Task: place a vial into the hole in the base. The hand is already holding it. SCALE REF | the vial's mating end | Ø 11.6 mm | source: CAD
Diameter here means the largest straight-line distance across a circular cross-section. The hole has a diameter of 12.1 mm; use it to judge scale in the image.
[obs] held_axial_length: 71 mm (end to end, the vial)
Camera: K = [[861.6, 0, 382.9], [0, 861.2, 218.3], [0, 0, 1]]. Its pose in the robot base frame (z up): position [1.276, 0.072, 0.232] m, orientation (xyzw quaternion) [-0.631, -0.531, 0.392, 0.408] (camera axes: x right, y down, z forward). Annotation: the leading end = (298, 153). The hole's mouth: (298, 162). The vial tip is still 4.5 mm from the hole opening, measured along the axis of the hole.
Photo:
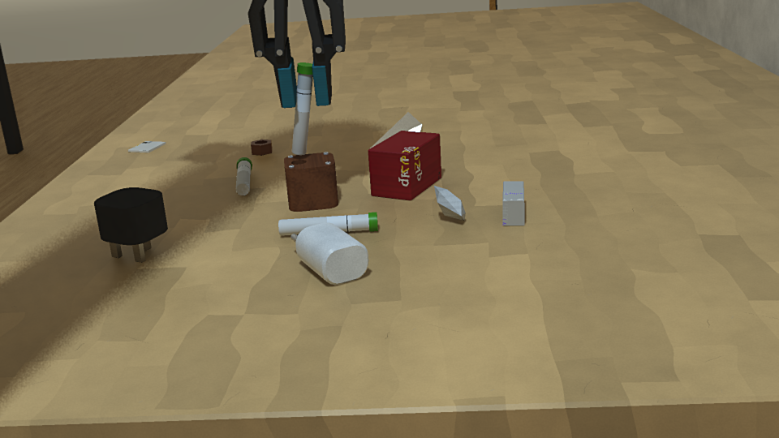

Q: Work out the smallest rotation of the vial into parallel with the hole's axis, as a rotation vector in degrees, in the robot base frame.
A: [10, -2, 0]
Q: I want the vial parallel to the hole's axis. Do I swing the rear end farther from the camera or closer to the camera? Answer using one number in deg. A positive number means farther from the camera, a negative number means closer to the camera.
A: 2
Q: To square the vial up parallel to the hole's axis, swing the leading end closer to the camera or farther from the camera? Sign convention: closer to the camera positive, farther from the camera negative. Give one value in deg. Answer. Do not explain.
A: 2
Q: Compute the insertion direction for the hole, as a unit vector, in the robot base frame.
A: [0.00, 0.00, -1.00]
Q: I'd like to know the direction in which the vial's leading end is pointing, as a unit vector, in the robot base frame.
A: [-0.03, -0.18, -0.98]
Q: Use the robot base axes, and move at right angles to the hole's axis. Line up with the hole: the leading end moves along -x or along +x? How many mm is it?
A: Unclear from this view: probably between 6.0 mm +x and 17.0 mm +x. A closer look or another angle would help.
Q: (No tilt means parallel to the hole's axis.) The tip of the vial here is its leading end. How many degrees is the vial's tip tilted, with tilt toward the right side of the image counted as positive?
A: -10°
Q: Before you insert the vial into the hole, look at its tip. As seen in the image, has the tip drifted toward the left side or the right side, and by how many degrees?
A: The left side, 10 degrees
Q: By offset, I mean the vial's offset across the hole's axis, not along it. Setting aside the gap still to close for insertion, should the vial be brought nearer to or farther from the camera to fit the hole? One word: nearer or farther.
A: nearer
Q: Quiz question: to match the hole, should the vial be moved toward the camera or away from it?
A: Toward it
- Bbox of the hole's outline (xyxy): [291, 159, 306, 164]
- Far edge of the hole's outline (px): (298, 159)
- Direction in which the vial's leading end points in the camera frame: [-0.12, 0.92, 0.36]
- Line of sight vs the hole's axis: 73°
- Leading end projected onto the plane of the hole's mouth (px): (299, 158)
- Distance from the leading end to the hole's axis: 9.9 mm
